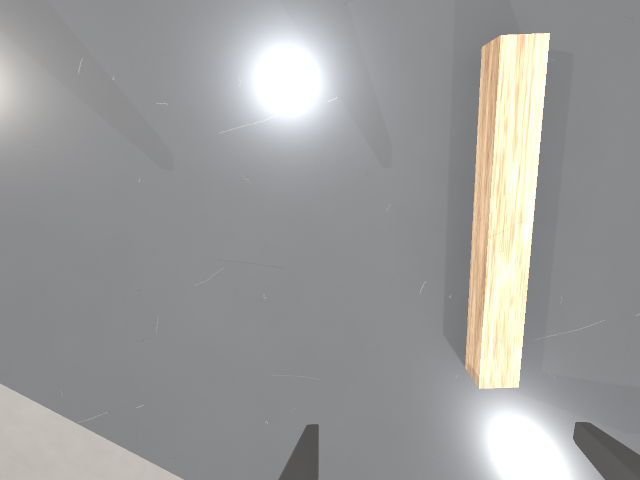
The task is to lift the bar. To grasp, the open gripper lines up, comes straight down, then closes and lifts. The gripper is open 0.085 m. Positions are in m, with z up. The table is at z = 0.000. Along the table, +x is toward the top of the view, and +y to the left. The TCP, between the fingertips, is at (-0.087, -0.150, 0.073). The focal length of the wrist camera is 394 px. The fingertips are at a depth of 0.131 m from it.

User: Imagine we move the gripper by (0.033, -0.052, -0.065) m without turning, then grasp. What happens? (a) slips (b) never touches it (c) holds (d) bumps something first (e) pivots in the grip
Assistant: c

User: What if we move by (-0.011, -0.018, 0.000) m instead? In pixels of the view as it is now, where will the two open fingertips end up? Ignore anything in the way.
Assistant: (372, 461) and (623, 459)
